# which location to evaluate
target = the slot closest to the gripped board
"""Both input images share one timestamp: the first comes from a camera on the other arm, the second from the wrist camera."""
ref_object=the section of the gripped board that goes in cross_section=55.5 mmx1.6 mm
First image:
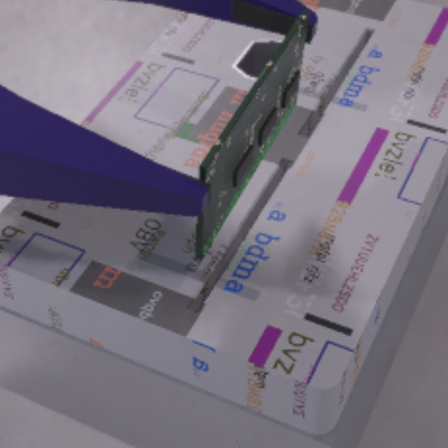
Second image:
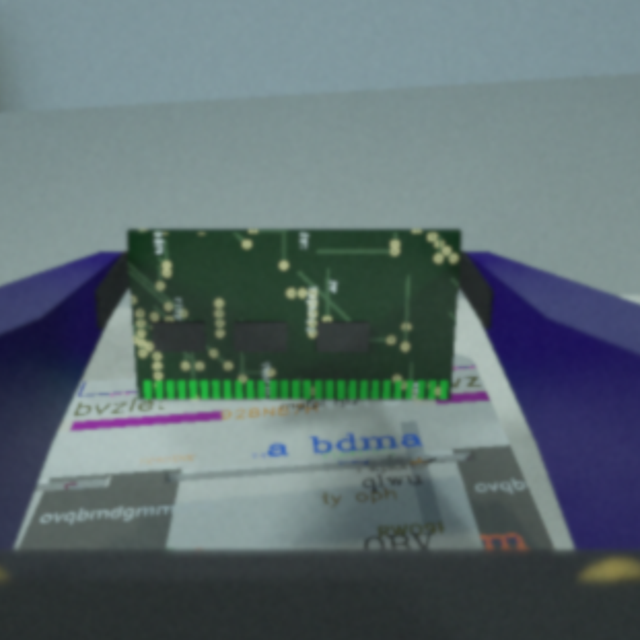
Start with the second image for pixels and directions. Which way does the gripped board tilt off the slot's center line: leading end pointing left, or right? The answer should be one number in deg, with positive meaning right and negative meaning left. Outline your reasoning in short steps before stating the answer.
Leading end at [294, 398]
30 mm back along its center line: [294, 236]
If it were straight, that would be at [278, 242]
The difference has a component of 15.9 px right
At about 6.08 px/mm, that's 15.9 / 6.08 = 2.6 mm
Its top leans asin(2.6 / 30) = 5° that way, so its leading end points left
Answer: -5

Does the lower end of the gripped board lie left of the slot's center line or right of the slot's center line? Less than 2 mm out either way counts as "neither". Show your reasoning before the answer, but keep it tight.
Leading end at [294, 398], slot at [318, 465]
Gap along the axis ≈ 15.0 mm
Pushed straight in, it lands at [301, 467]
Its miss has a component of 18.0 px left
Scale that way ≈ 5.4 px/mm
Offset = 18.0 / 5.4 = 3.3 mm
Answer: Left

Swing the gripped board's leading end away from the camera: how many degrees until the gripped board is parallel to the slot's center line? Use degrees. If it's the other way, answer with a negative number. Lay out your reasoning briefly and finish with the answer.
Leading end at [294, 398]
30 mm back along its center line: [294, 236]
If it were straight, that would be at [278, 242]
The difference has a component of 5.9 px away from the camera
At about 2.19 px/mm, that's 5.9 / 2.19 = 2.7 mm
Its top leans asin(2.7 / 30) = 5° that way, so its leading end points towards the camera
Answer: 5

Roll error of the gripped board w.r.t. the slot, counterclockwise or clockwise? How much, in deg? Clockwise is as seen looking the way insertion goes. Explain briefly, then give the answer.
Across its leading end, its midline runs from [142, 398] to [446, 398]
Matched to the slot, that would run from [142, 398] to [446, 398]
So it's rolled about 0°
Answer: 0 deg

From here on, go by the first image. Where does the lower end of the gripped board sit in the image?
[249, 176]

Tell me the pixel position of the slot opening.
[243, 229]

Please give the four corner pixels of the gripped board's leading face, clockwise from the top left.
[289, 104], [295, 106], [202, 258], [196, 255]

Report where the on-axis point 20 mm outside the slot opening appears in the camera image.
[244, 169]

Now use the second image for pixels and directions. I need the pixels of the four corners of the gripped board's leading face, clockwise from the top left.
[143, 396], [445, 396], [446, 401], [141, 401]

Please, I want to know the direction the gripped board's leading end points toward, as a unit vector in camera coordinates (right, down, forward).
[0.00, 0.96, 0.29]

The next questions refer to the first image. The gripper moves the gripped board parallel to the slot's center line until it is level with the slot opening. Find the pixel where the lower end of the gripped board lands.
[248, 220]
